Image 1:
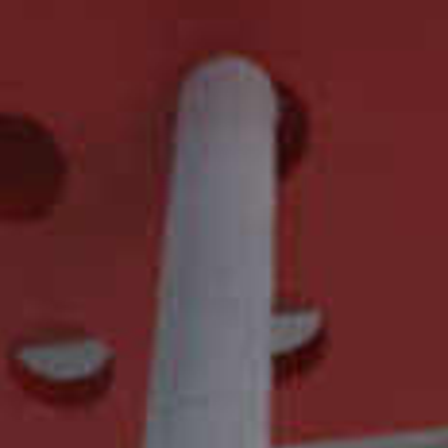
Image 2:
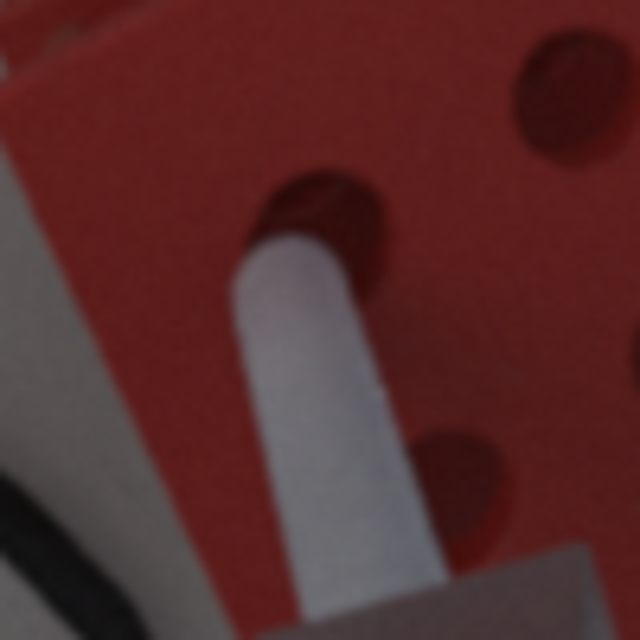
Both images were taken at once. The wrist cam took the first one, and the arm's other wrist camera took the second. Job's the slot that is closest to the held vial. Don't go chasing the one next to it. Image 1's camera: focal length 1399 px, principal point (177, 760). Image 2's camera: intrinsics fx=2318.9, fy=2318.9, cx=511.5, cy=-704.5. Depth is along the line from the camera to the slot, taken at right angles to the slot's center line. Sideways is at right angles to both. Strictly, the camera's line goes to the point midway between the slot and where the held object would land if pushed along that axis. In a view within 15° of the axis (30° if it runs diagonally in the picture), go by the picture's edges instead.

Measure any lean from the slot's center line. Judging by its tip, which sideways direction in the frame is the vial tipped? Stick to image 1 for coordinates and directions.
Right

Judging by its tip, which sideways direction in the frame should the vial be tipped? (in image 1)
Left

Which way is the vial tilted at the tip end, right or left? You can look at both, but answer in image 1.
Right

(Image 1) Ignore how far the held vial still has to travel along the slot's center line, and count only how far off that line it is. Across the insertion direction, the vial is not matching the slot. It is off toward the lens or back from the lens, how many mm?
Toward the lens, 4 mm.

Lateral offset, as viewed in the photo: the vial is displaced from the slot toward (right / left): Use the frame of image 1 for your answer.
Left

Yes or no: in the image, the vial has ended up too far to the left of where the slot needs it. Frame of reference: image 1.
Yes
